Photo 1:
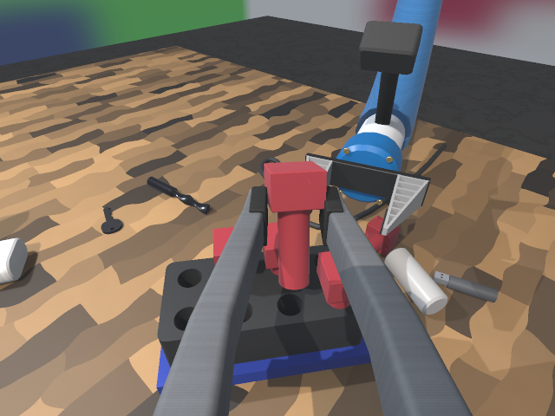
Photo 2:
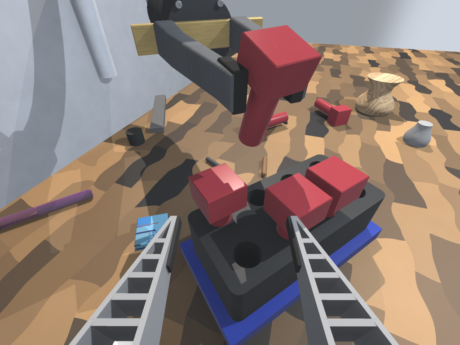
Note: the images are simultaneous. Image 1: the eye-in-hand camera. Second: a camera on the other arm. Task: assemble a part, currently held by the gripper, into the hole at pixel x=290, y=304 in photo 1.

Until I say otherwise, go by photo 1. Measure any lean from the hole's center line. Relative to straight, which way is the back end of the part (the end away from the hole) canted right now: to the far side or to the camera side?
Far side
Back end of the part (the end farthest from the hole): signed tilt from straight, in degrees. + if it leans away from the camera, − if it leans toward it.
21°
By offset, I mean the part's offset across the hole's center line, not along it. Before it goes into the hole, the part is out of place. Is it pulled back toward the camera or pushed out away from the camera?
Pulled back
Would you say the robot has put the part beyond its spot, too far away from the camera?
No
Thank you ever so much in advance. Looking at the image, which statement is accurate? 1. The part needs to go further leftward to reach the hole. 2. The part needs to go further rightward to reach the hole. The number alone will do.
1
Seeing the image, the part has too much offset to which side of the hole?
The right
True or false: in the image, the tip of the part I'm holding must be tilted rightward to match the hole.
False
